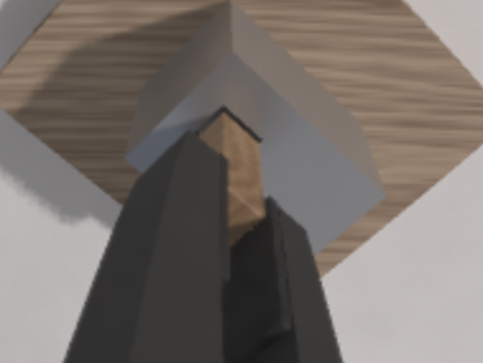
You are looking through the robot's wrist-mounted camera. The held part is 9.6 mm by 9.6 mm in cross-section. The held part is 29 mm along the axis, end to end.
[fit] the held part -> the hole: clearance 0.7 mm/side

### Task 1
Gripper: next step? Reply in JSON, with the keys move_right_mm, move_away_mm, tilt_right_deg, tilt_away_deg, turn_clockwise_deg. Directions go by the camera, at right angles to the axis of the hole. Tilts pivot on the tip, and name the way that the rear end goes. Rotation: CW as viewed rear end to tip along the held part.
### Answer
{"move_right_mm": -0.1, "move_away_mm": -0.4, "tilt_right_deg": 0, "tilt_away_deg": 0, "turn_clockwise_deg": 0}
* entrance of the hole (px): (223, 140)
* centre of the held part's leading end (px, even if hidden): (224, 143)
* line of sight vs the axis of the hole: 25.6°
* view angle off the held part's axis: 25.4°
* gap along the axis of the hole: 0 mm
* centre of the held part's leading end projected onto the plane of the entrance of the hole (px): (224, 142)
